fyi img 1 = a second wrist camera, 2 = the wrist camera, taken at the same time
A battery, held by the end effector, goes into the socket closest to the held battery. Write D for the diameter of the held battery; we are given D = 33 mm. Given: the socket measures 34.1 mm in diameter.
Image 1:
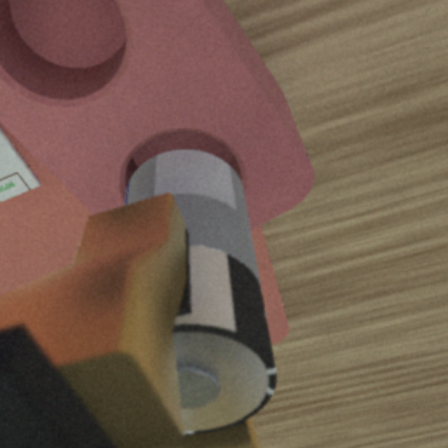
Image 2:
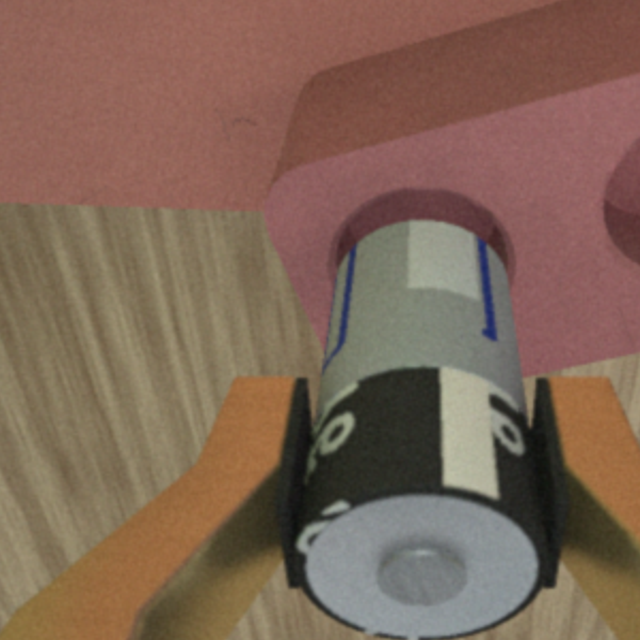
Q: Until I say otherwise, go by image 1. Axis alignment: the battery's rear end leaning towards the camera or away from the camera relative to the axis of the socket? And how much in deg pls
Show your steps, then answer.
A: If it were straight, the battery would be seen about 35° from end-on
It's seen about 35° from end-on
Its rear end leans 35 - 35 = 0°
So: 0°
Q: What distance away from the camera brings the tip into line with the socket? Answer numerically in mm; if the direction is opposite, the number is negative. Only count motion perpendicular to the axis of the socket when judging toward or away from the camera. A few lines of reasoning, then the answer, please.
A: Image 1: tip at [184, 200], socket at [183, 185]
Image 2: tip at [421, 294], socket at [421, 269]
Let g be the gap along the axis, d the offset away from image 1's camera, and s the offset to the right in image 1
s ≈ 0.3 mm
In image 1 it looks 4.2 mm out along the axis: 0.55 g + 0.84 d = 4.2
In image 2 it looks 4.7 mm out along the axis: 0.56 g - 0.25 d + 0.79 s = 4.7
Solving: g = 7.9 mm, d = -0.2 mm
So: 0.2
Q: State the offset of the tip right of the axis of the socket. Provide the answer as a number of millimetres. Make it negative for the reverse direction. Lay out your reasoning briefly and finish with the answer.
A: Tip at [184, 200], socket at [183, 185]
Gap along the axis ≈ 7.8 mm
Pushed straight in, it lands at [184, 185]
Its miss has a component of 1.2 px right
Scale that way ≈ 3.46 px/mm
Offset = 1.2 / 3.46 = 0.3 mm
So: 0.3
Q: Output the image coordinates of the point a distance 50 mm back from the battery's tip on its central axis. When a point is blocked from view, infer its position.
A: [188, 340]
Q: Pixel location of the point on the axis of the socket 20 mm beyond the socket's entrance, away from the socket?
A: [184, 227]
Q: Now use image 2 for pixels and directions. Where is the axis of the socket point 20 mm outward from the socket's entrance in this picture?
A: [421, 333]
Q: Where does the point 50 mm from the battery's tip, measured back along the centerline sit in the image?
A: [421, 504]
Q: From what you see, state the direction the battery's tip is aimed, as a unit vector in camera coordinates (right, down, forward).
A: [0.00, -0.58, 0.81]
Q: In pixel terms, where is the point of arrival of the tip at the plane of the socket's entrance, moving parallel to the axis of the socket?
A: [421, 270]
